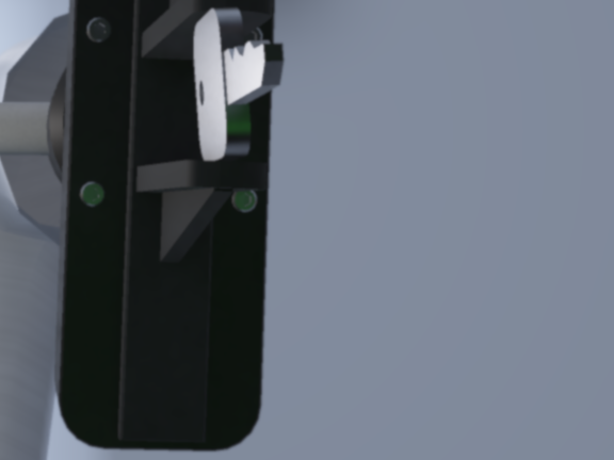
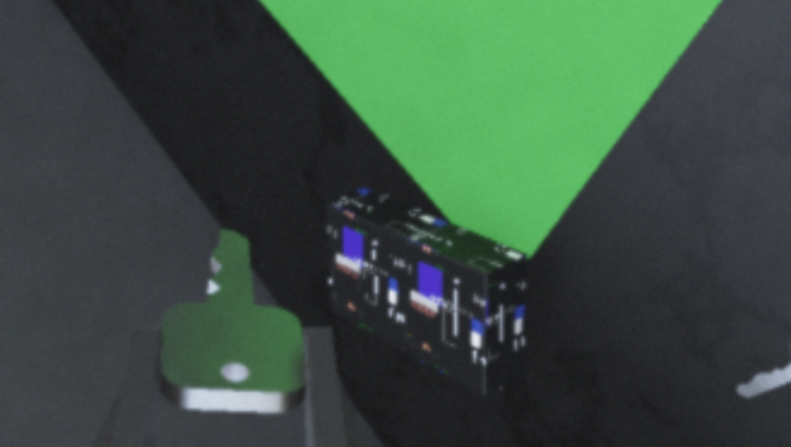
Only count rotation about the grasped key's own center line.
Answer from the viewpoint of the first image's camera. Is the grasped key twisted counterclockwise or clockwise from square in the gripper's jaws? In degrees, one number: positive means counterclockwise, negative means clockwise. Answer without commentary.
+6
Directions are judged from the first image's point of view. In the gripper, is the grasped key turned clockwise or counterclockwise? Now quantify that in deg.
6° counterclockwise
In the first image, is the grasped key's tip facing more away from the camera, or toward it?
toward
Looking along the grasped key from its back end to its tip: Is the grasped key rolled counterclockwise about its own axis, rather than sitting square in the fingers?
no
